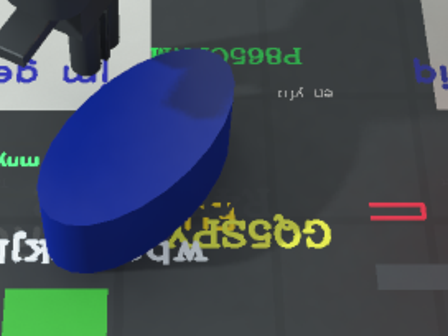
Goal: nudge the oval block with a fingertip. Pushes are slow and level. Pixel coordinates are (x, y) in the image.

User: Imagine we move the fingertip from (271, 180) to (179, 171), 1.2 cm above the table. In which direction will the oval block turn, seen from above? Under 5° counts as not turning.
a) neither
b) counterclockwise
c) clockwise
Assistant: a
